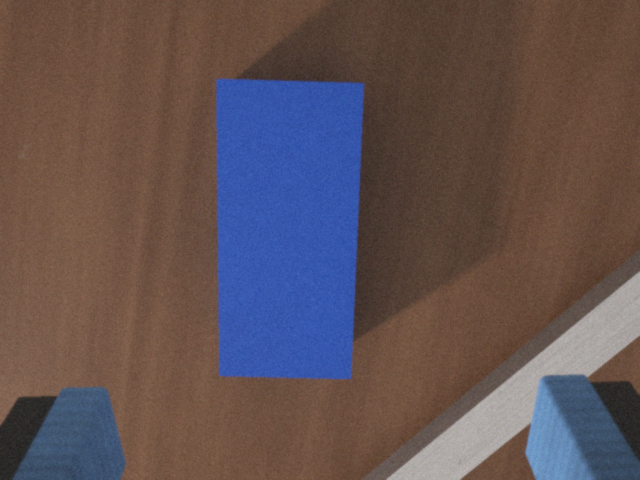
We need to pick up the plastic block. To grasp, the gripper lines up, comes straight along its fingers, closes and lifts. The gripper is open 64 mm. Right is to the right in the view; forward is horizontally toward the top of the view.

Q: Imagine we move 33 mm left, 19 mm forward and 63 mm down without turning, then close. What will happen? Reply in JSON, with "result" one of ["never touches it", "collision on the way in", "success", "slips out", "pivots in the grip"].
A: {"result": "collision on the way in"}

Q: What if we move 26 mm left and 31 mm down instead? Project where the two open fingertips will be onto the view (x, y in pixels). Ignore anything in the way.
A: [40, 346] and [350, 338]

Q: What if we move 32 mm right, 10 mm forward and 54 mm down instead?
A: [323, 268] and [588, 262]

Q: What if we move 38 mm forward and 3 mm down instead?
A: [103, 176] and [541, 165]

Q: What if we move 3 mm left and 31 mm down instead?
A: [153, 346] and [462, 338]
